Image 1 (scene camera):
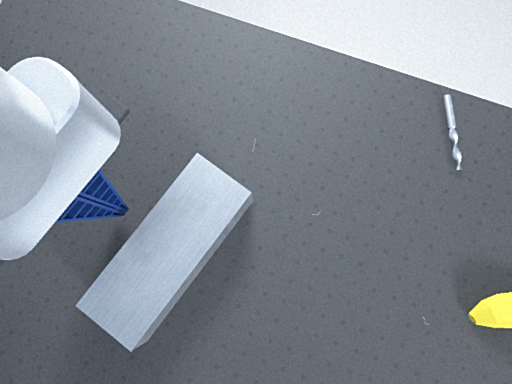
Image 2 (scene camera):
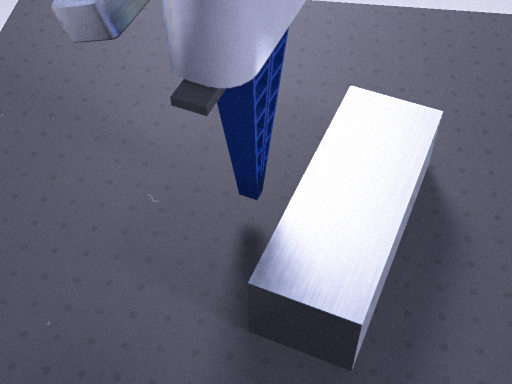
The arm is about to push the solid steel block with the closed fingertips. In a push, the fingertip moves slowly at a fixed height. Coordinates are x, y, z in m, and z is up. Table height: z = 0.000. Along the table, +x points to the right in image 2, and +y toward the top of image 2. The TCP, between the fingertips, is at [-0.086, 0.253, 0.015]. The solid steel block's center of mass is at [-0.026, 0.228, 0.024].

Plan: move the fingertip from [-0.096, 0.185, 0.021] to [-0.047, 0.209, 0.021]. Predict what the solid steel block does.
It slides, and turns counterclockwise by about 15° (seen from above).
